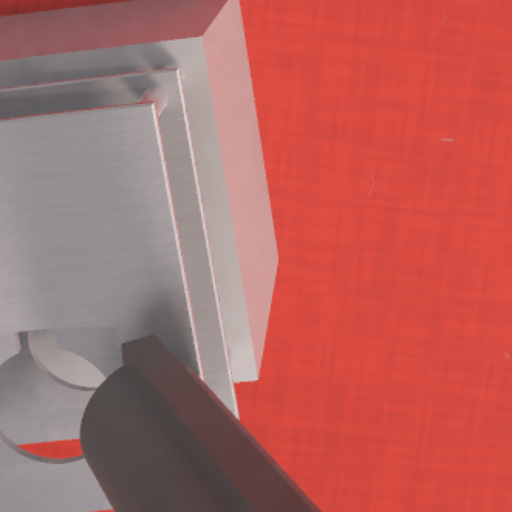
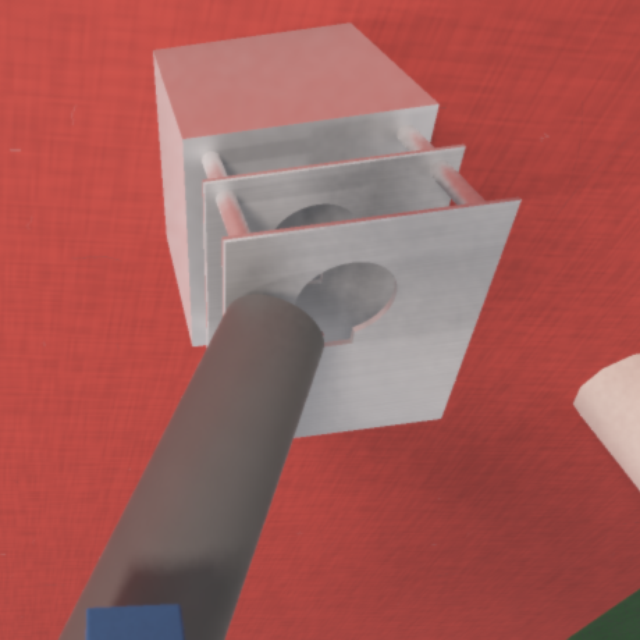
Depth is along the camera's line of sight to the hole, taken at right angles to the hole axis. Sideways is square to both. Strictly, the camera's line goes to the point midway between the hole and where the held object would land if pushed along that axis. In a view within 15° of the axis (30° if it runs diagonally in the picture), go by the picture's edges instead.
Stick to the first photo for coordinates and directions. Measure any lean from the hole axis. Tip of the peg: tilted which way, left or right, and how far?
27.1° to the left

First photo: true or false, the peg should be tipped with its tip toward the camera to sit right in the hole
true

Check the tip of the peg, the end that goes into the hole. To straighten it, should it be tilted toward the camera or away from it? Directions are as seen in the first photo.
Toward the camera

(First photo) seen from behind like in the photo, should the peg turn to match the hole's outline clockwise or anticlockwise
anticlockwise

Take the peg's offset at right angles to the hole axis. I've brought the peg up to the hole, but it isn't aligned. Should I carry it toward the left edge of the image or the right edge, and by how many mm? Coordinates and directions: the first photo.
The left edge, 17 mm

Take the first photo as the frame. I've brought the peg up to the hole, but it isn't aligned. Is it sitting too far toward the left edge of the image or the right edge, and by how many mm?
The right edge, 17 mm

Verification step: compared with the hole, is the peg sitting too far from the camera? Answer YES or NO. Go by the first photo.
NO

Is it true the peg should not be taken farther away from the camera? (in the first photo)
No

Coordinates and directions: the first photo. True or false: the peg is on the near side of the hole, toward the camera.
True
